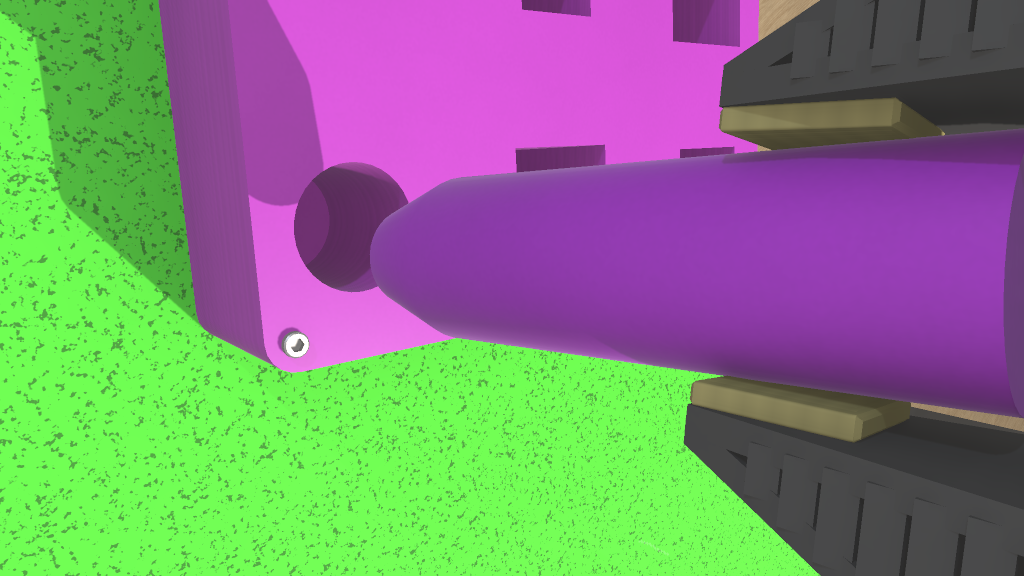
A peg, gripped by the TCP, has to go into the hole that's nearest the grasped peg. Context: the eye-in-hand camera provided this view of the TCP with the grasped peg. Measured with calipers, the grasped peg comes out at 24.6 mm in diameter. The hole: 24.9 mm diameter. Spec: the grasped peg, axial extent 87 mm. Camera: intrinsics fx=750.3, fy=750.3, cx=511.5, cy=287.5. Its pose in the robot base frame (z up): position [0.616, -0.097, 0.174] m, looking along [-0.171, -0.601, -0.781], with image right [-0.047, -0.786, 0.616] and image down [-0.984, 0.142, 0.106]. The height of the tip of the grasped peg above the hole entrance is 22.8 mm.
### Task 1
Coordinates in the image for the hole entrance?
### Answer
(356, 227)
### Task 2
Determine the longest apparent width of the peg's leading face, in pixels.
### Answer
94 px
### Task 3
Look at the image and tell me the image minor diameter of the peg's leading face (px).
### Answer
75 px
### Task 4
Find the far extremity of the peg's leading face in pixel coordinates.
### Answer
(444, 260)
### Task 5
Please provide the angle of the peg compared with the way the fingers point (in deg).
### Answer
4.5 degrees
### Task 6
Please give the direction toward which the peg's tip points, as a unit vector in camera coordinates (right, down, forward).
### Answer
[-0.71, -0.05, 0.70]
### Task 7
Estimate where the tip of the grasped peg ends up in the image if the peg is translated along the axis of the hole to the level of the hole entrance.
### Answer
(348, 247)
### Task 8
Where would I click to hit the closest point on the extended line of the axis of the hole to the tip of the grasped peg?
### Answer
(418, 233)
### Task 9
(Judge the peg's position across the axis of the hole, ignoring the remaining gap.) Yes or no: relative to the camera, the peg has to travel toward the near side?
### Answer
No
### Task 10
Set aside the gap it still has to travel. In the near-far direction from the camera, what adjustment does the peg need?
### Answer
Move it farther from the camera.
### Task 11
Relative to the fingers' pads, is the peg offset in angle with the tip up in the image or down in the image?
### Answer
down
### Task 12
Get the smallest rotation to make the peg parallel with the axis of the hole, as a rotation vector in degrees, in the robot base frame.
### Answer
[-7, -2, 0]
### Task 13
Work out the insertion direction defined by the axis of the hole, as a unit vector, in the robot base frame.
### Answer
[0.00, 0.00, -1.00]
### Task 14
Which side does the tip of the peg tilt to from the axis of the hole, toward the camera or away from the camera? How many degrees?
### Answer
toward, 6.7 degrees
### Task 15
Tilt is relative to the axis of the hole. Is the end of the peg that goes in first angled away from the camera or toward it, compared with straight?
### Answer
toward
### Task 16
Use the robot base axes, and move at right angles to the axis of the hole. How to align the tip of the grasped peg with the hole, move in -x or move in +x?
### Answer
+x
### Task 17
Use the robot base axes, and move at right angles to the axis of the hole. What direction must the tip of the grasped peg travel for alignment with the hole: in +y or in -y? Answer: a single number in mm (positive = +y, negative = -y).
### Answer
-2.0
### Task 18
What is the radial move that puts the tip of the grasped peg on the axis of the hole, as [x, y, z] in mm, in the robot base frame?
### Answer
[3.7, -2.0, 0.0]
